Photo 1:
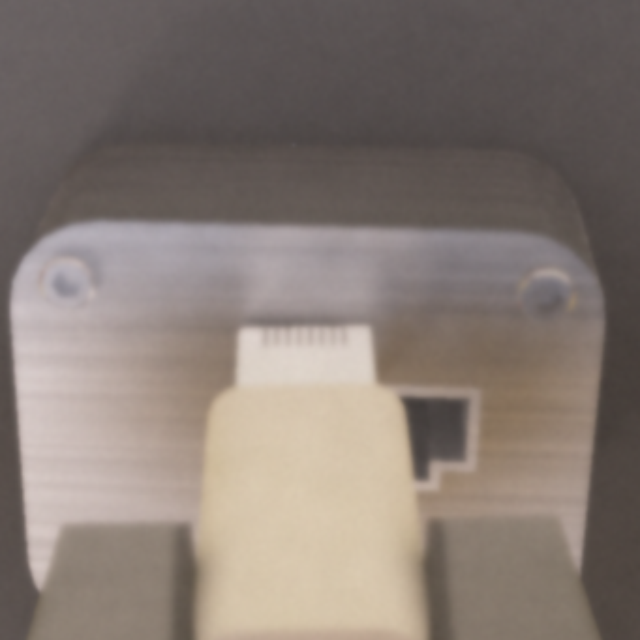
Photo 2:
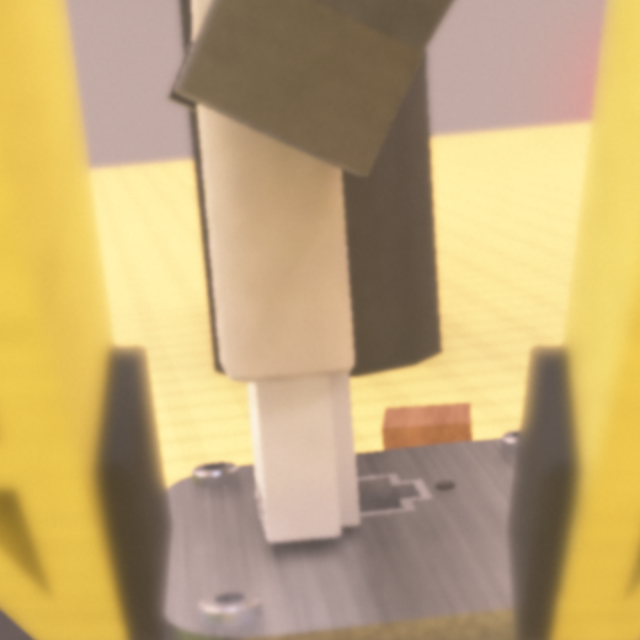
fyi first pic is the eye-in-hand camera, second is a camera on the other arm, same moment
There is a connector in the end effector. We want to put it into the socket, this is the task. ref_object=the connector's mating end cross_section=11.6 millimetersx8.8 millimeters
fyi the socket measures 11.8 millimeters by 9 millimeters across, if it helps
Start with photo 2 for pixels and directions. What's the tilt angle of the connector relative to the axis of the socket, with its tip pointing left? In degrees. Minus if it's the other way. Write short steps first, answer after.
Tip at (298, 525)
30 mm back along its center line: (272, 201)
If it were straight, that would be at (267, 203)
The difference has a component of 4.5 px right
At about 11.26 px/mm, that's 4.5 / 11.26 = 0.4 mm
Its back end leans asin(0.4 / 30) = 1° that way, so its tip points left
Answer: 1

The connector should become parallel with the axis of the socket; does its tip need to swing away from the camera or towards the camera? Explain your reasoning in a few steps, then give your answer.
If it were straight, the connector would be seen about 73° from end-on
It's seen about 76° from end-on
Its back end leans 76 - 73 = 3° away from the camera, so its tip points towards the camera
Answer: away

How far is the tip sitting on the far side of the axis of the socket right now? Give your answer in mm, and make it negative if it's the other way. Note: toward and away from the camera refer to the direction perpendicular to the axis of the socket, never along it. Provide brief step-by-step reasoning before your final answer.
Photo 2: tip at (298, 525), socket at (362, 496)
Photo 1: tip at (305, 359), socket at (403, 428)
Let g be the gap along the axis, d the offset away from photo 2's camera, and s the offset to the right in photo 2
s ≈ -6.4 mm
In photo 2 it looks -2.3 mm out along the axis: 0.96 g + 0.28 d + 0.01 s = -2.3
In photo 1 it looks -8.8 mm across the axis (right is positive): 0.99 d - 0.13 s = -8.8
Solving: g = 0.5 mm, d = -9.7 mm
Answer: -9.7

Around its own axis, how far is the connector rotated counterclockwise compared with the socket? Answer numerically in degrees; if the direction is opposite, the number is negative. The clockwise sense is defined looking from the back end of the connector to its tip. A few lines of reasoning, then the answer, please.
Across its tip, its midline runs from (251, 530) to (344, 520)
Matched to the socket, that would run from (251, 529) to (345, 521)
So it's rolled about 2° counterclockwise
Answer: 2
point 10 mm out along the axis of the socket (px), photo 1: (405, 482)
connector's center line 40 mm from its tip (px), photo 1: (310, 619)
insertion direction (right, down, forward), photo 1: [0.06, -0.45, 0.89]
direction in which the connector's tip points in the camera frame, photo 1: [0.01, -0.47, 0.88]
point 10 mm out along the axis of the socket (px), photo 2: (354, 398)
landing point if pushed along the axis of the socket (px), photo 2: (299, 530)
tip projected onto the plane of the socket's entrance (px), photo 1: (305, 356)

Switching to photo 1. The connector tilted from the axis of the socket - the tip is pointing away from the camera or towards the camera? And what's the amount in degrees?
towards, 1 degree
